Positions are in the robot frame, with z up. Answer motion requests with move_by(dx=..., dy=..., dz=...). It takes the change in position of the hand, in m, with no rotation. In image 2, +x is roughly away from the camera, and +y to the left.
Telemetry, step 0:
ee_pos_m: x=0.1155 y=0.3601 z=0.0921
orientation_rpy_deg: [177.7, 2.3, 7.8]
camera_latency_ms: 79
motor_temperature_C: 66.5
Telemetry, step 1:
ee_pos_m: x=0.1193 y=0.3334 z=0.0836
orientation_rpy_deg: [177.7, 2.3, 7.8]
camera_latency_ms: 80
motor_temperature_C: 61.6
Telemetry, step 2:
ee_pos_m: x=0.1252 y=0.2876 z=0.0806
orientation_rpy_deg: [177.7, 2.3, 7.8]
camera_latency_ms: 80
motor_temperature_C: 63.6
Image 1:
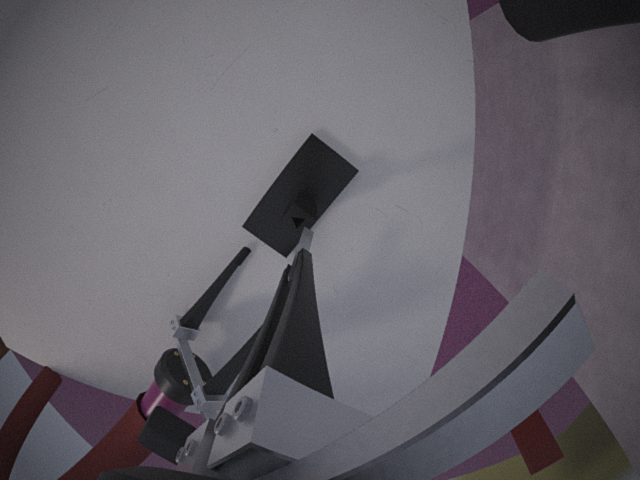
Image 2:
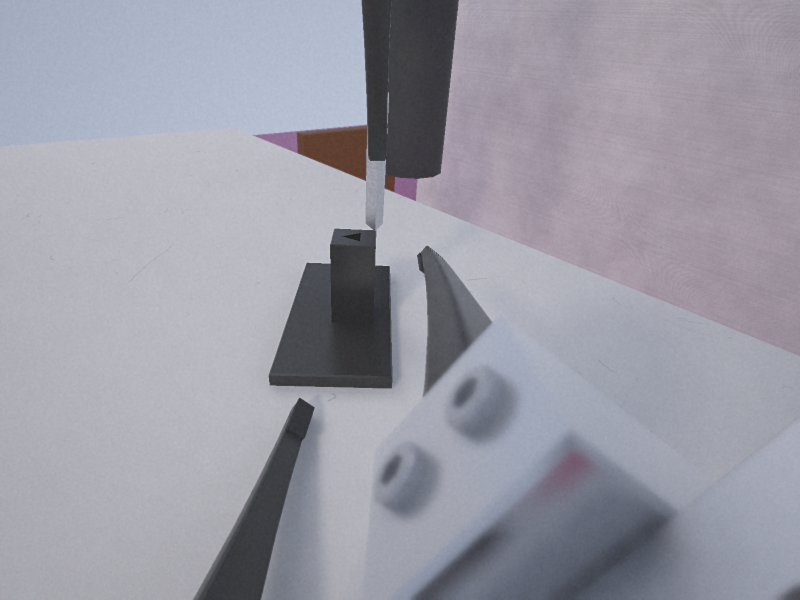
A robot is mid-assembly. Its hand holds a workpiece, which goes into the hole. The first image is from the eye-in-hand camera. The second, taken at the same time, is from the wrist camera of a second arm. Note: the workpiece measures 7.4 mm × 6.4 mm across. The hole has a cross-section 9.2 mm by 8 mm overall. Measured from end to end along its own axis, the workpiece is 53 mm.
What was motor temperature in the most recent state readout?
63.6 C
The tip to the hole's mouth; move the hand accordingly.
move_by(dx=-0.0012, dy=0.0084, dz=-0.0050)
